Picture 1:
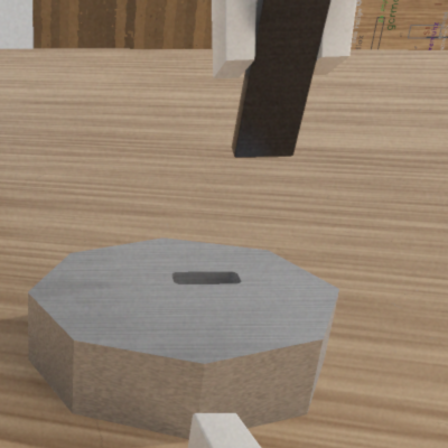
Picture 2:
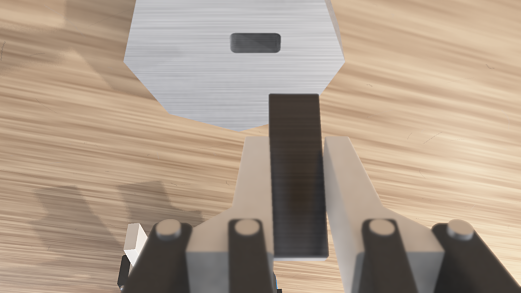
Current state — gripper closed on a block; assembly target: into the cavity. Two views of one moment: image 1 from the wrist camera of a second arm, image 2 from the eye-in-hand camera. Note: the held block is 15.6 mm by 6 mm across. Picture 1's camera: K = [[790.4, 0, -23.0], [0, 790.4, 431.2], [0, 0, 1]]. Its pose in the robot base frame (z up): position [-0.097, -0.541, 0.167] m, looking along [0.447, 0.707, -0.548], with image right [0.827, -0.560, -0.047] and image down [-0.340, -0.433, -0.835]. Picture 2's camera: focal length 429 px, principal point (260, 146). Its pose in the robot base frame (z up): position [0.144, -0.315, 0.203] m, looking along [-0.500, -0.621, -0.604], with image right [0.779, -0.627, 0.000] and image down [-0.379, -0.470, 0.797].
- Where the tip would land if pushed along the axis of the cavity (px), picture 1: (244, 269)
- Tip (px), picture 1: (261, 153)
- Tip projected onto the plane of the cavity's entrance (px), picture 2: (288, 29)
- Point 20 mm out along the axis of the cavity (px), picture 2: (255, 81)
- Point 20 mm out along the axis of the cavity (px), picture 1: (213, 210)
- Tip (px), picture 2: (293, 97)
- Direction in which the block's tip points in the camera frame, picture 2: [0.00, -0.92, 0.40]
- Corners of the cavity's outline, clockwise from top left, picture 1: (170, 272), (236, 271), (242, 283), (174, 284)
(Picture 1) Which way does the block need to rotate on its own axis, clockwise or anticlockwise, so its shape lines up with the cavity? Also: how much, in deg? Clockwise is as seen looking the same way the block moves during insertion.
0°
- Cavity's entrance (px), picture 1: (205, 277)
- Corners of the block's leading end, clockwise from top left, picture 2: (270, 93), (317, 93), (315, 101), (269, 101)
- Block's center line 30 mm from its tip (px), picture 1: (285, 38)
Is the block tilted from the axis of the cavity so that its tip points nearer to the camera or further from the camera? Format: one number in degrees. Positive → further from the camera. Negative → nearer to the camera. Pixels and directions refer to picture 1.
14
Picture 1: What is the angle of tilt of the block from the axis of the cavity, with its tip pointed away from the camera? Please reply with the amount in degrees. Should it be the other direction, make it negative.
14
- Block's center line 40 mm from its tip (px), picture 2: (297, 222)
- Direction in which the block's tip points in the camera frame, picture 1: [0.07, 0.68, 0.73]
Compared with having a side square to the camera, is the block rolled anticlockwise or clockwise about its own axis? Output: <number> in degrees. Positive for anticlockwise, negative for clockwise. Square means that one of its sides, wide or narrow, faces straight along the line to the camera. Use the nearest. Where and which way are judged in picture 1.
15
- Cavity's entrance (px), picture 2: (255, 43)
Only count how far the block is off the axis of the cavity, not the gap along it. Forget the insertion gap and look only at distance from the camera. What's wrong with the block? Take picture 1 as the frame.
Too far from the camera.
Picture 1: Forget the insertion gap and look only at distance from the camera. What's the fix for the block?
Move it toward the camera.
